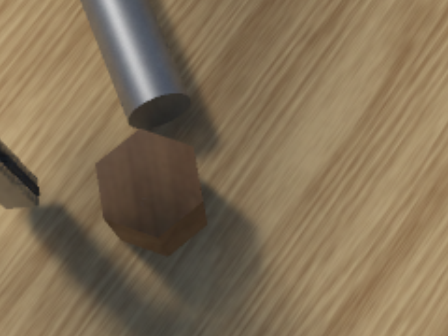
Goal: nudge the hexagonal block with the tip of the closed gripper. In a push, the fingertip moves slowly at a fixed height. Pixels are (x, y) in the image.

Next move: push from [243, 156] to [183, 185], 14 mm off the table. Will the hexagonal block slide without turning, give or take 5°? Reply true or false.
true
